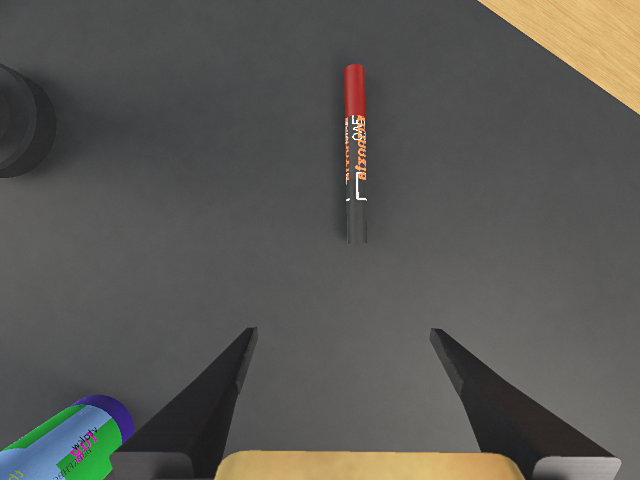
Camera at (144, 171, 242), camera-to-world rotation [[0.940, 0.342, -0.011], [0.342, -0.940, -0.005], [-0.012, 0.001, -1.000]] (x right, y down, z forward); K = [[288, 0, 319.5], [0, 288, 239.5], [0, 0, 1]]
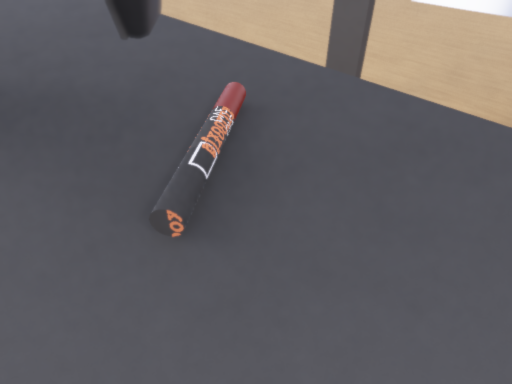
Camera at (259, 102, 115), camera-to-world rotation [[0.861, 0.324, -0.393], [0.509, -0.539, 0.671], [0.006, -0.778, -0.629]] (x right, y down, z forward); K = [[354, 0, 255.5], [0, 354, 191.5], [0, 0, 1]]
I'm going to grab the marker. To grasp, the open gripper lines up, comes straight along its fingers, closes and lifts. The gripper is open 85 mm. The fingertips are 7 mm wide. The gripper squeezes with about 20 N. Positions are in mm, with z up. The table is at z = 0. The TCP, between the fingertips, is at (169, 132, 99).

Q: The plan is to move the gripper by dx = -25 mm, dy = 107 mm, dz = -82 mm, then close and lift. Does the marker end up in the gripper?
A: No
